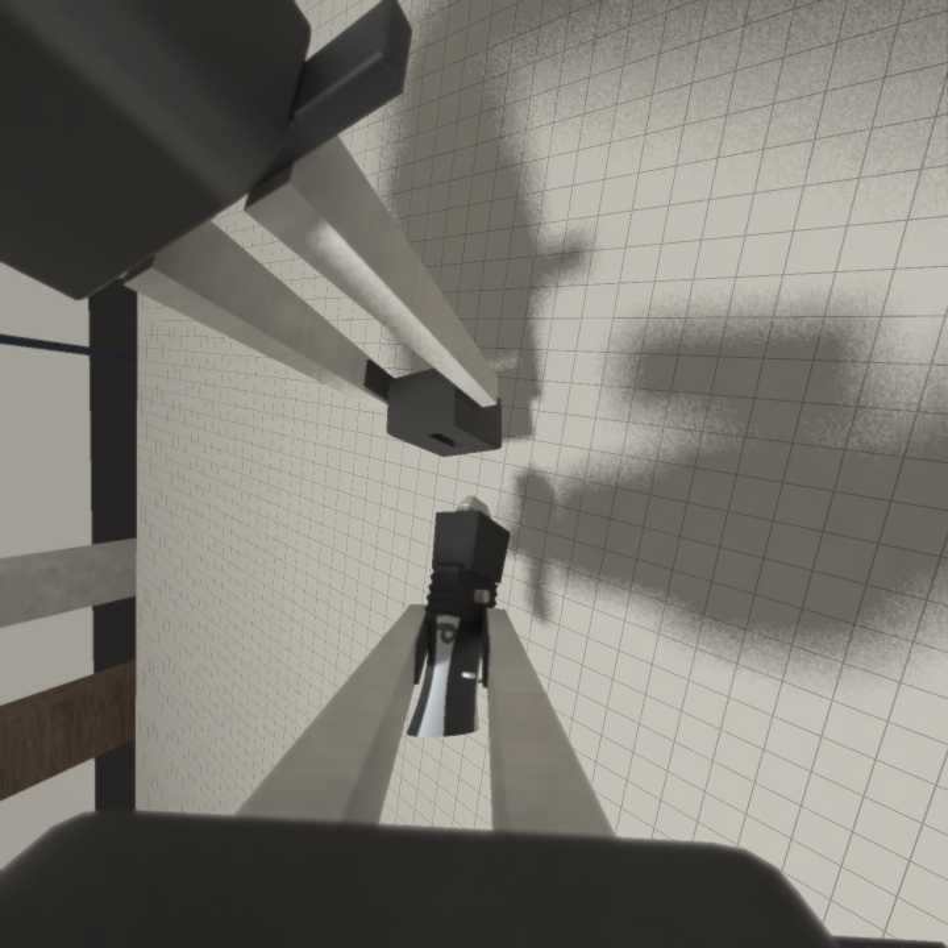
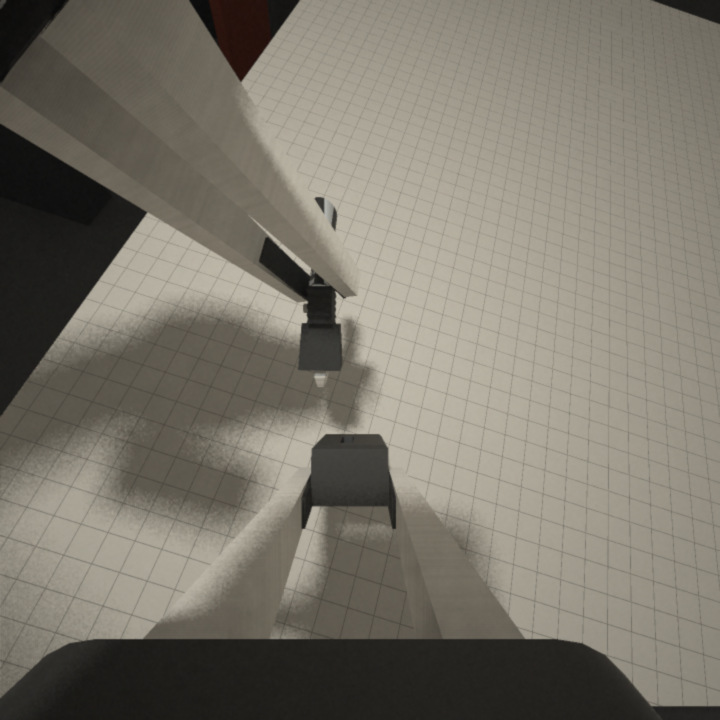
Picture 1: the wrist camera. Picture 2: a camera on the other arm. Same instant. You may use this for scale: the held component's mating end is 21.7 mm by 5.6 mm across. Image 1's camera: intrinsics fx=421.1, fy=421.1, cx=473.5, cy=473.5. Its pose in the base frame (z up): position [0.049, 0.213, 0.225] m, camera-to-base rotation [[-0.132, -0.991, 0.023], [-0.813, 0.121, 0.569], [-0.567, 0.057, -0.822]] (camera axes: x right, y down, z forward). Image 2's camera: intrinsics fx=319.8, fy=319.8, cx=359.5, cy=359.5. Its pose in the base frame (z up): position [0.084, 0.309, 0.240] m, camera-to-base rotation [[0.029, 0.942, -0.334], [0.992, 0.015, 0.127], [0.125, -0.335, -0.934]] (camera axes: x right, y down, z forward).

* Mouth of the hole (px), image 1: [446, 440]
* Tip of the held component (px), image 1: [477, 501]
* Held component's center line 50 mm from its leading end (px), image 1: [459, 630]
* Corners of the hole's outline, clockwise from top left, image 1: [426, 435], [438, 433], [465, 446], [454, 447]
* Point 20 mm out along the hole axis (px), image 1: [446, 487]
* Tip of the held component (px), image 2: [322, 384]
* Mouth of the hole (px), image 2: [347, 439]
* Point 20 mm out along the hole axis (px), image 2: [347, 397]
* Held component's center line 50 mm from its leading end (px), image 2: [323, 282]
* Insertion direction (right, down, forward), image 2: [0.00, 0.99, -0.12]
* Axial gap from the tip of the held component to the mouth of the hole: 26.4 mm
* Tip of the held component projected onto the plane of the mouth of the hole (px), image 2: [321, 438]
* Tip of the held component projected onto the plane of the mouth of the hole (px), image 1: [477, 438]

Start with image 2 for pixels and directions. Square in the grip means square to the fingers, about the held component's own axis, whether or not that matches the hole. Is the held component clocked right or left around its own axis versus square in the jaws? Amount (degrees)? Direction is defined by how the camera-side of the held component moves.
Right, 30 degrees

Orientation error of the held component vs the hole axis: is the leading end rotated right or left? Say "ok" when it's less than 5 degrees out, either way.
ok

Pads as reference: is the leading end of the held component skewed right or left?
Left

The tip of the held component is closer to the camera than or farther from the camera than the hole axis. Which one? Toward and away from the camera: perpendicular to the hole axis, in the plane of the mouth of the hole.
Farther

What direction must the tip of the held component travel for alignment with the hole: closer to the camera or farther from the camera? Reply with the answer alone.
Closer

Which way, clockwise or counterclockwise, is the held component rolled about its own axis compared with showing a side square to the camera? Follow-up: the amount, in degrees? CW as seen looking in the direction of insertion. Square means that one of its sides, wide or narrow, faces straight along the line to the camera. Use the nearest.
Clockwise, 6 degrees

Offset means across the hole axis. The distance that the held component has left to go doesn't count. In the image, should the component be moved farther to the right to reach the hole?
Yes

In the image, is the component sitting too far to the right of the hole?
No

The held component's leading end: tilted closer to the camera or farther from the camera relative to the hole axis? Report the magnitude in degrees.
Farther, 14 degrees

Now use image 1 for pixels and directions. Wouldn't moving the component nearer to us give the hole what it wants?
No
